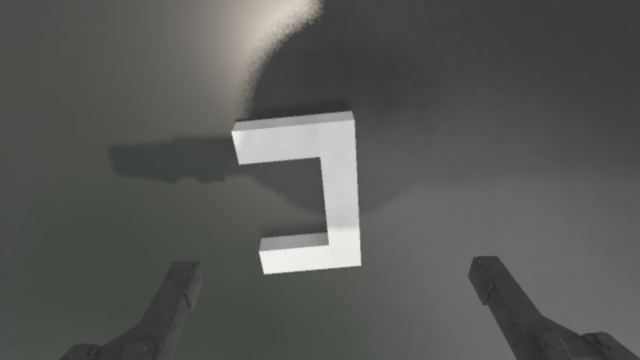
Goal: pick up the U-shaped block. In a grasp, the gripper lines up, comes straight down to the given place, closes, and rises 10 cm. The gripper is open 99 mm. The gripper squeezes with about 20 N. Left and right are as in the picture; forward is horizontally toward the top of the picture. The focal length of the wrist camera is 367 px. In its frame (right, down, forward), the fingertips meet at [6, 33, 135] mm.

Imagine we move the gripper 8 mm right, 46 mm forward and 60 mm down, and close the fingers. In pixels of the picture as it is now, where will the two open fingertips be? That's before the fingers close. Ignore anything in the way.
[236, 94] and [458, 94]

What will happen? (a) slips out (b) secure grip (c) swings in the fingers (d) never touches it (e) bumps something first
d
